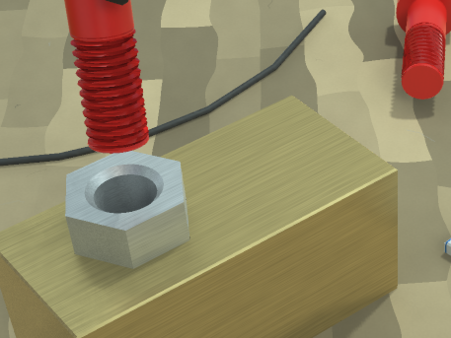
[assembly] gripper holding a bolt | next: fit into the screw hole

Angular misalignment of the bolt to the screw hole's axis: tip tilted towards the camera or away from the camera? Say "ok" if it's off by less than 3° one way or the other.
Towards
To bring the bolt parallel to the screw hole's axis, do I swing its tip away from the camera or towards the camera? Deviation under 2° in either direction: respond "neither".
Away
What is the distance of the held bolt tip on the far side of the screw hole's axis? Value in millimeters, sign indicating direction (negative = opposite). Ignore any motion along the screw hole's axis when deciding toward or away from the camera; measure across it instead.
-3.6
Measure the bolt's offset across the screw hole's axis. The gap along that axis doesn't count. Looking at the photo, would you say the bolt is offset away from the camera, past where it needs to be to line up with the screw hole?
No
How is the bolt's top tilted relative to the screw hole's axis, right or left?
Right
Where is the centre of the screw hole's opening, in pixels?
(124, 188)
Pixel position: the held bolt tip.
(119, 142)
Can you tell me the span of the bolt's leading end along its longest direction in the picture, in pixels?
58
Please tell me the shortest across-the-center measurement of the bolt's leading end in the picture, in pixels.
20
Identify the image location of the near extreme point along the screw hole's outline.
(128, 207)
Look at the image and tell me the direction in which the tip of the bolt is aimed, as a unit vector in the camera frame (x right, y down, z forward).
[0.05, 0.87, 0.48]
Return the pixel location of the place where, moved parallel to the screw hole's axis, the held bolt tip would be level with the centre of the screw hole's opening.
(129, 195)
